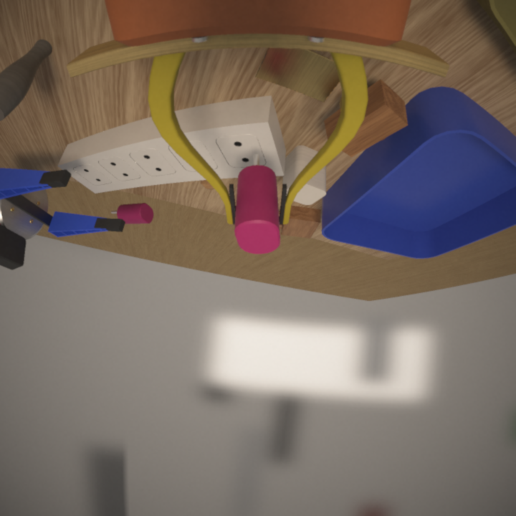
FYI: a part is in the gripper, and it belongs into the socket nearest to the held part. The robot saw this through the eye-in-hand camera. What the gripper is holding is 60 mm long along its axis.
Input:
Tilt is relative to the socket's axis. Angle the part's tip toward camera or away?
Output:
toward
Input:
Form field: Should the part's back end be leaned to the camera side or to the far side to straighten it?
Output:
The back end should be leaned 14° to the far side.
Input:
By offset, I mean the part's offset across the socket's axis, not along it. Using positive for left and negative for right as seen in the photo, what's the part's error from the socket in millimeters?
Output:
-13 mm
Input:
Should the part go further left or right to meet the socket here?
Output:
left
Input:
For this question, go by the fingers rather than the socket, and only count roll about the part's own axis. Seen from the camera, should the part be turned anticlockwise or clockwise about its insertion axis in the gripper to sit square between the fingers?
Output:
Clockwise
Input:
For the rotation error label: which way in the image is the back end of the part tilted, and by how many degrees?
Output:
Right, 5°
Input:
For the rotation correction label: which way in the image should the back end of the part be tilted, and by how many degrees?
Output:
Left, 5°
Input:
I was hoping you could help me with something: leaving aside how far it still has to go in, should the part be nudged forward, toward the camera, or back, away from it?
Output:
back
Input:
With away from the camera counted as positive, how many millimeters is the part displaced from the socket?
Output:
-5 mm
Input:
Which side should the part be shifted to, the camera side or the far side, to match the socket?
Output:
The far side, 5 mm.
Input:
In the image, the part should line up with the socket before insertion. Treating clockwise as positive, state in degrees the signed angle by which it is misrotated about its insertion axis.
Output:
+6°
